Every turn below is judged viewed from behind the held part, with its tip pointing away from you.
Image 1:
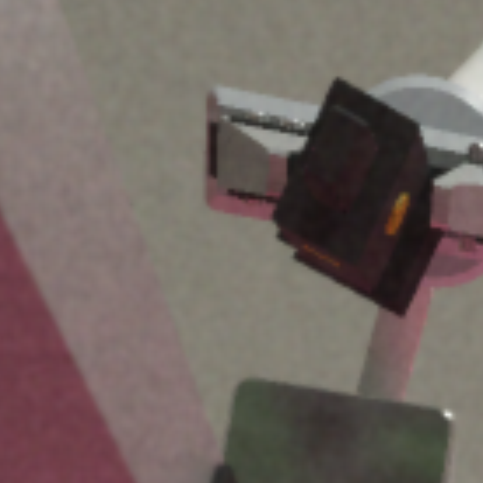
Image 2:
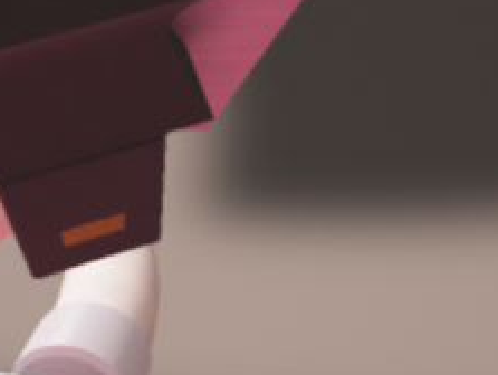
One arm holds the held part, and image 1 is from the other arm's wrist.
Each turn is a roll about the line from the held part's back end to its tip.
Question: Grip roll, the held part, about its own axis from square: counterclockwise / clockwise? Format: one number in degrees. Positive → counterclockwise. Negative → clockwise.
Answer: 18.6
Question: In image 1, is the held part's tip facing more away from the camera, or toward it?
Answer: Toward
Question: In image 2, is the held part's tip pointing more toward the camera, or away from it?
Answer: Away
